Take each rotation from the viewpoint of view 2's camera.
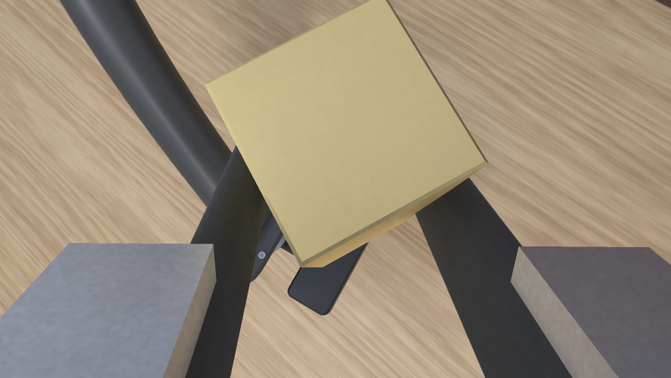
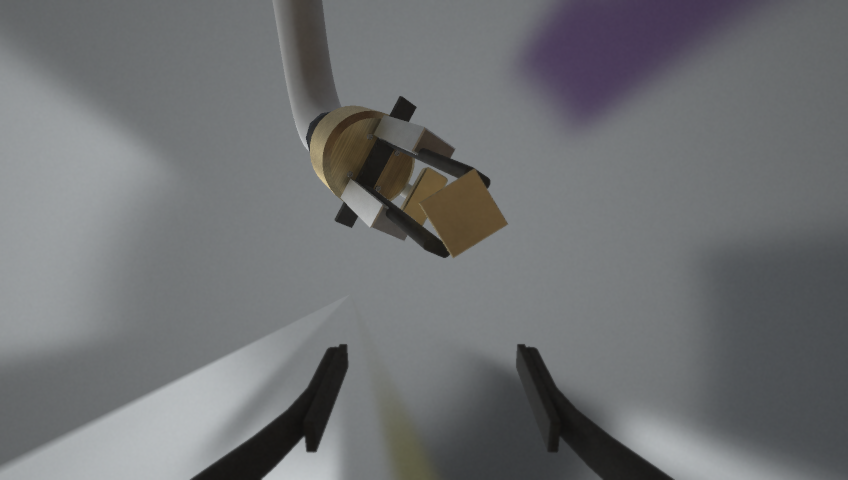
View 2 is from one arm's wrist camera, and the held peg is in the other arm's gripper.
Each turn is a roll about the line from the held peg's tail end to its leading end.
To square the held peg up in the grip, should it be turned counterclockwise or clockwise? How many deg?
29.0° counterclockwise
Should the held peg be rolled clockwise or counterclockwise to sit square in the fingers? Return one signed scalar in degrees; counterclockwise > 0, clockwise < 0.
29.0
